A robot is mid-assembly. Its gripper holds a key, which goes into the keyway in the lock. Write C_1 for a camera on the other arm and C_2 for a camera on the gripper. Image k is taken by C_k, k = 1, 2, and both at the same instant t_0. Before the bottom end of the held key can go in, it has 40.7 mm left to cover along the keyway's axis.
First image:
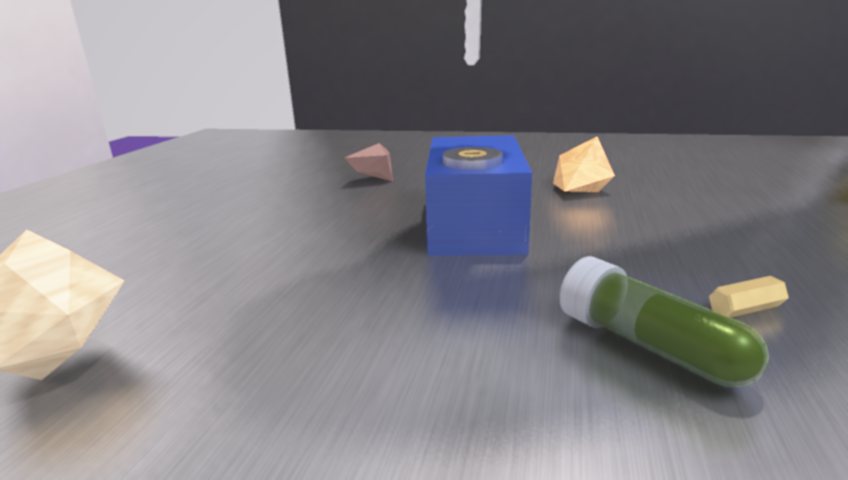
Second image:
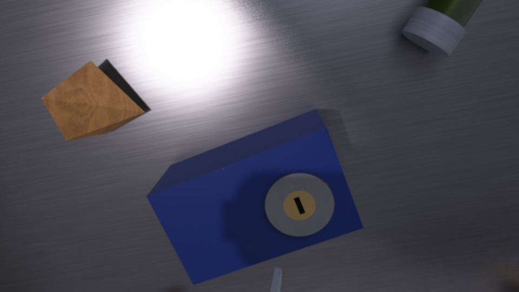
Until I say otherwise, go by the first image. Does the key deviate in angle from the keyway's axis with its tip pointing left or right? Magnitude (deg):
2° left

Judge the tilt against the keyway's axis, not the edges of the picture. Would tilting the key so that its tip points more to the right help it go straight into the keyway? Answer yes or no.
yes
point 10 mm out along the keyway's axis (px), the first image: [472, 133]
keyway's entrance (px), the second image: [299, 205]
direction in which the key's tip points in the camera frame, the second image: [0.15, -0.29, 0.94]

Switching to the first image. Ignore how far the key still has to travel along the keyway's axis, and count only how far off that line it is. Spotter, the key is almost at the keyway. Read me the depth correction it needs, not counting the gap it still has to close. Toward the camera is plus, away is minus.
+10.1 mm
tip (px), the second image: [278, 272]
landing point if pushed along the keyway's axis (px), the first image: [471, 148]

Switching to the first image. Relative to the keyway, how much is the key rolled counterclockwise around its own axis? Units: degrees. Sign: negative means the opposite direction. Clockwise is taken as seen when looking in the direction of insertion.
-22

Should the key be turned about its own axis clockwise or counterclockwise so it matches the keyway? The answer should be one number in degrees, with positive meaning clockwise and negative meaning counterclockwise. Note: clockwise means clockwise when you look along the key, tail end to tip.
-22
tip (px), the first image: [471, 64]
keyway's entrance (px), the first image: [472, 153]
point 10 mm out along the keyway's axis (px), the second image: [301, 216]

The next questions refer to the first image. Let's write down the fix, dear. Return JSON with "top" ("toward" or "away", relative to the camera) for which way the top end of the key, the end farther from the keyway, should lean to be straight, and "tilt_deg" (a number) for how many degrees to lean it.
{"top": "toward", "tilt_deg": 7}

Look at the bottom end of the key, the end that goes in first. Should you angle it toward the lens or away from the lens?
away
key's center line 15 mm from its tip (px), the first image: [472, 31]
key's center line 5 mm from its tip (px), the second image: [277, 282]
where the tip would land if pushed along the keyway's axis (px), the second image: [277, 214]

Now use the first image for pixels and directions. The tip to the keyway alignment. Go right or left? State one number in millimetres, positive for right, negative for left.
+0.6
